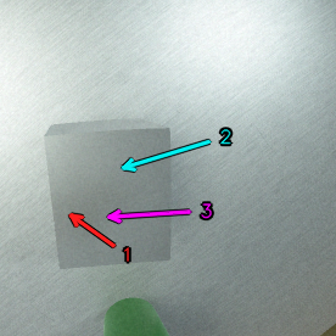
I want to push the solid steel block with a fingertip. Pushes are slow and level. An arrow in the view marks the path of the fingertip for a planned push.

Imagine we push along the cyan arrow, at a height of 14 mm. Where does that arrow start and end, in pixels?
From [208, 141] to [123, 167]

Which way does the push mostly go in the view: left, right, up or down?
left

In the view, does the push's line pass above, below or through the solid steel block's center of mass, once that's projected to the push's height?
Through it

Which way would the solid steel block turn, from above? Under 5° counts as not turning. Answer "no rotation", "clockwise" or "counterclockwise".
no rotation
